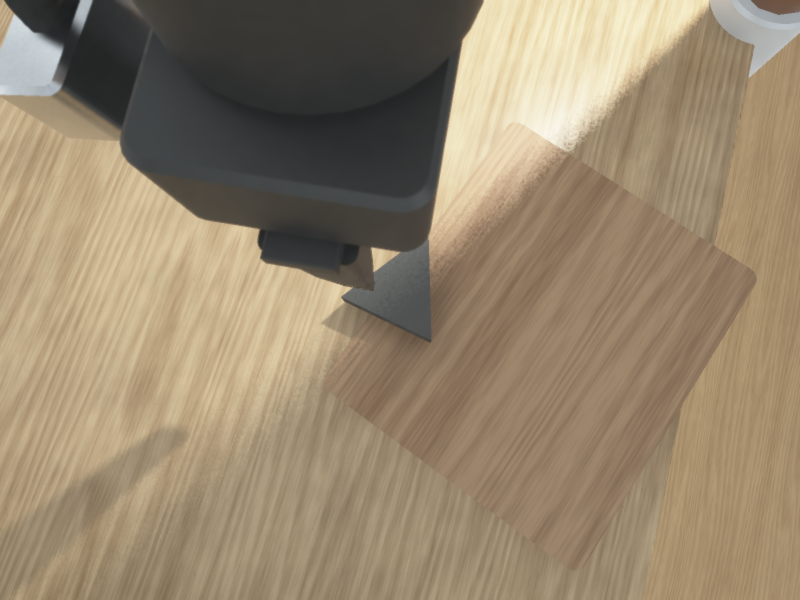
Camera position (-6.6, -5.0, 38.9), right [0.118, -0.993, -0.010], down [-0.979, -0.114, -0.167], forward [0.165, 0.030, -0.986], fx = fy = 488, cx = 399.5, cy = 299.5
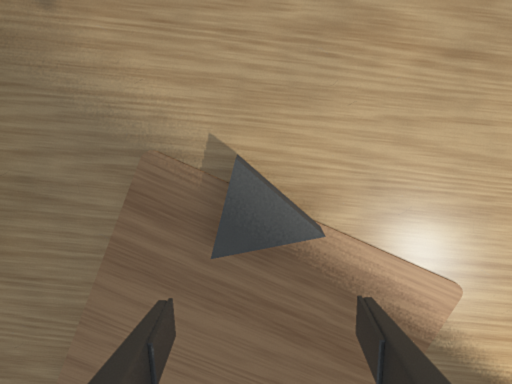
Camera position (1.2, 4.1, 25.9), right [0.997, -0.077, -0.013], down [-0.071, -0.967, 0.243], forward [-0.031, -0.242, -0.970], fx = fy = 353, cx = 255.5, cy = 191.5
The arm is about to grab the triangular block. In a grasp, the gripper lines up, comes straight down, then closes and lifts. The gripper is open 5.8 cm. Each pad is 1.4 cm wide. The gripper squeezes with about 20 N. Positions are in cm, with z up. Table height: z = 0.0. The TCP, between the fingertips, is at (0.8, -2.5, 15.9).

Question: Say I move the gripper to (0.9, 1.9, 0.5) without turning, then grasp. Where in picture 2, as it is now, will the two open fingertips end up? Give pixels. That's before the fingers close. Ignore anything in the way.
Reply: (218, 136) and (299, 135)

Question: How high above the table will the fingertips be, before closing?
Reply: 0.5 cm

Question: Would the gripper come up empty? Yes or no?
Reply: Yes

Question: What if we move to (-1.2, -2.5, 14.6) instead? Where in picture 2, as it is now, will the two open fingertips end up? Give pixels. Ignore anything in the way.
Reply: (127, 298) and (288, 296)
